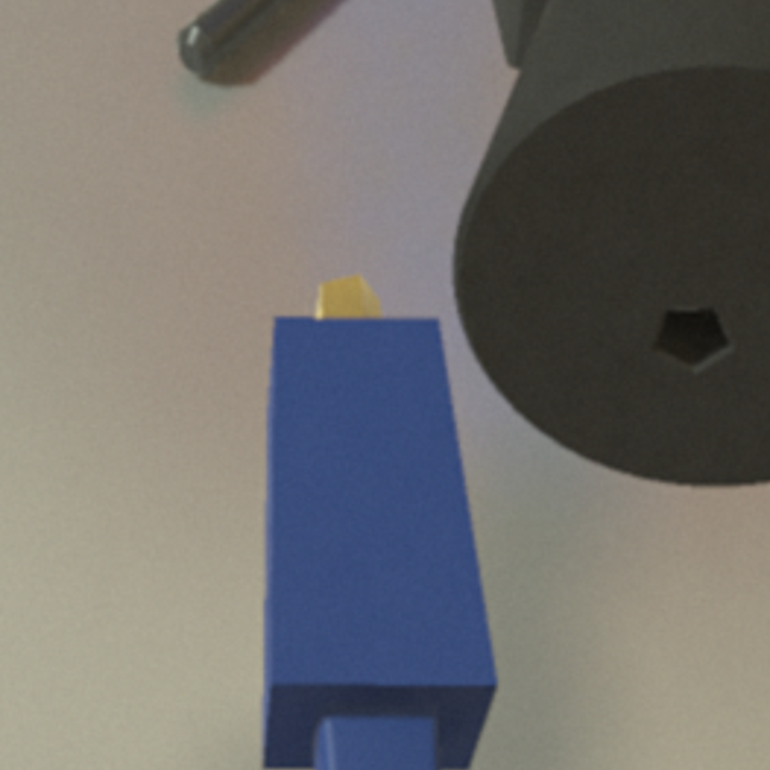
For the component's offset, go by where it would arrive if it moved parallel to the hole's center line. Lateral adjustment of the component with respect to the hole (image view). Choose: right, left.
Right
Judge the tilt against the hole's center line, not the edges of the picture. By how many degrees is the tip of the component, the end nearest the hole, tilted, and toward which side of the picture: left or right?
20° to the left
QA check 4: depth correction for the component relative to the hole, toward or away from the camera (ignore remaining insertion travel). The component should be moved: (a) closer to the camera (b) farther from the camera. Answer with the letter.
b
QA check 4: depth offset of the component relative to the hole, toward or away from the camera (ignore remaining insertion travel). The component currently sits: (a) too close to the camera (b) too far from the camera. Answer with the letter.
a
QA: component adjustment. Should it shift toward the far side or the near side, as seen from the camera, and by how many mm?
Far side, 2 mm
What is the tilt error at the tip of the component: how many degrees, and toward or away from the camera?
3° toward the camera
